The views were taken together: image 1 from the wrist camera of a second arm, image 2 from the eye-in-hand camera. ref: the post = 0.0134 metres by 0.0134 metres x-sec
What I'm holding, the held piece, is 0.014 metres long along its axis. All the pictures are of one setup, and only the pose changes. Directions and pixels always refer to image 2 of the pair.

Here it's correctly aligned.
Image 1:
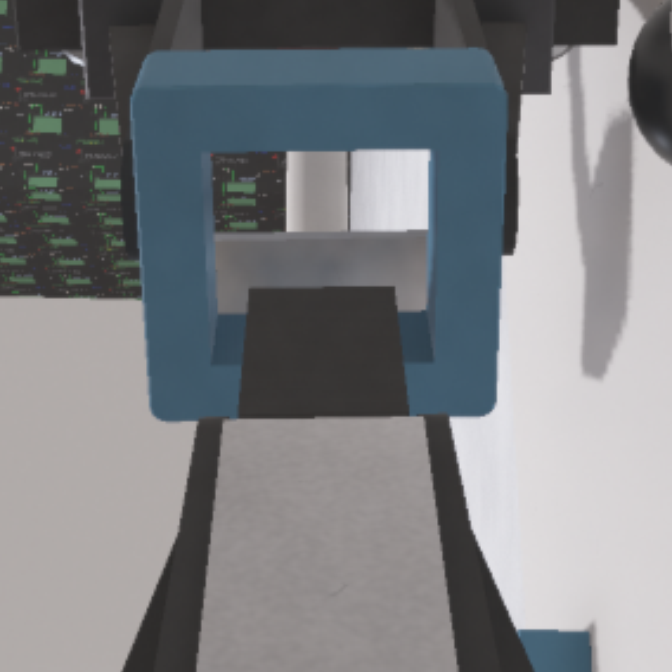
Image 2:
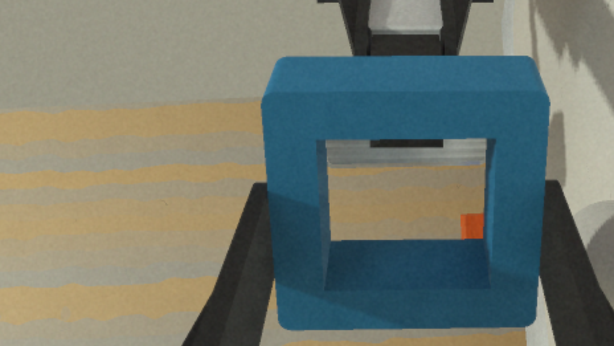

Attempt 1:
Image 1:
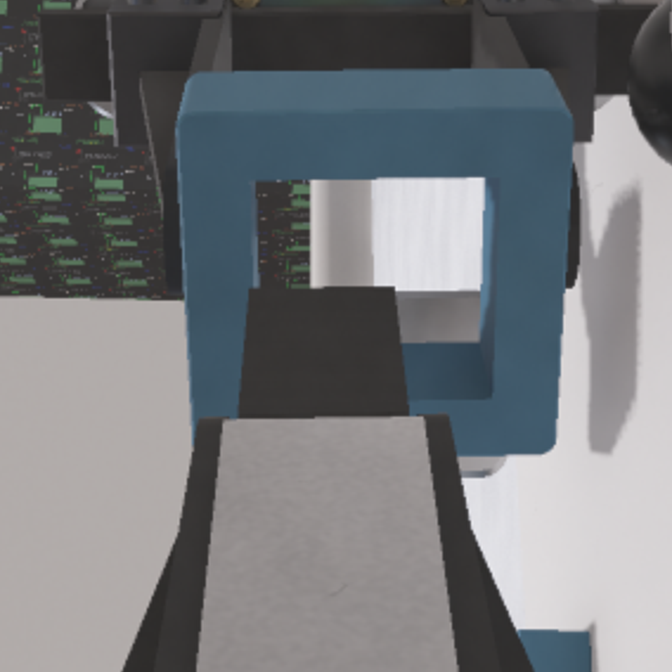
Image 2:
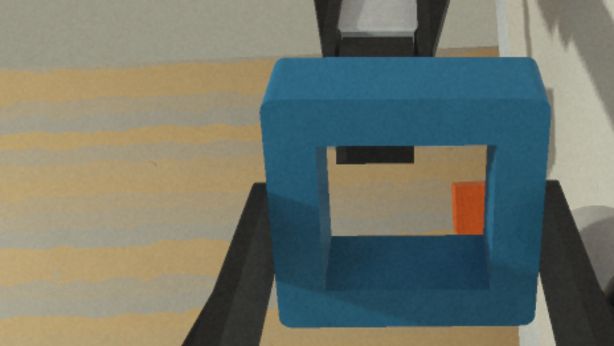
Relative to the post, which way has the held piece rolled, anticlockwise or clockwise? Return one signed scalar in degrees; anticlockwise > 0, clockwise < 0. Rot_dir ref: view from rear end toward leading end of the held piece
0
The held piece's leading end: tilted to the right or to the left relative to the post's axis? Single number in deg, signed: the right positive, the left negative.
0
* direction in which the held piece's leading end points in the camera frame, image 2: [-0.02, -0.47, 0.88]

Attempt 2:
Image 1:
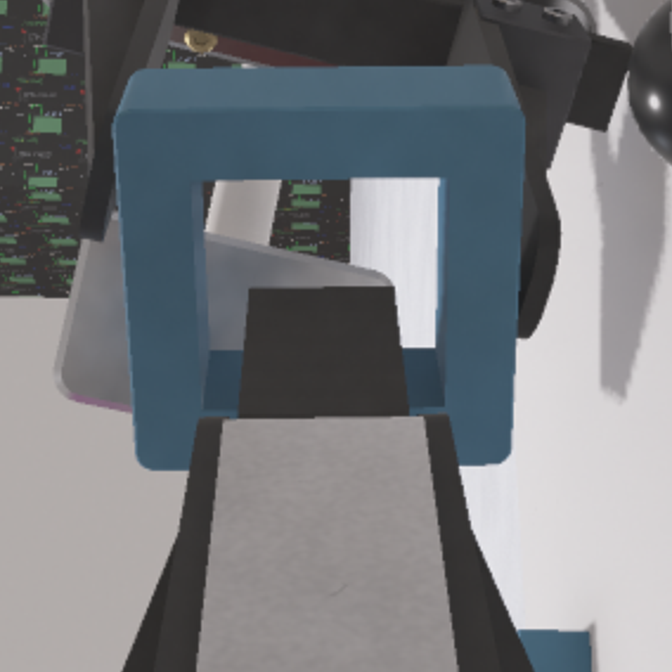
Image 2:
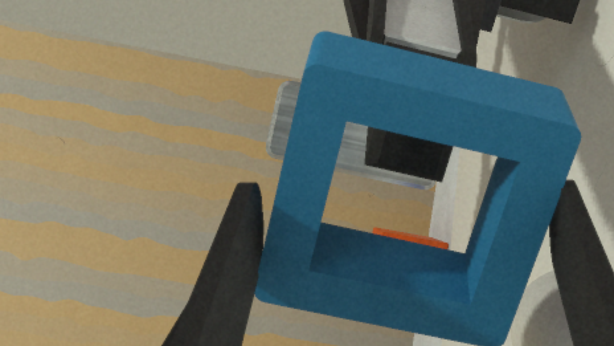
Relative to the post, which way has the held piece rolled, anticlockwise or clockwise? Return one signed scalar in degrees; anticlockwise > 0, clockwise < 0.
0
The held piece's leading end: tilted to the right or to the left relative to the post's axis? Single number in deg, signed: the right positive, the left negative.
0
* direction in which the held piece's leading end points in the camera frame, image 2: [-0.03, -0.41, 0.91]
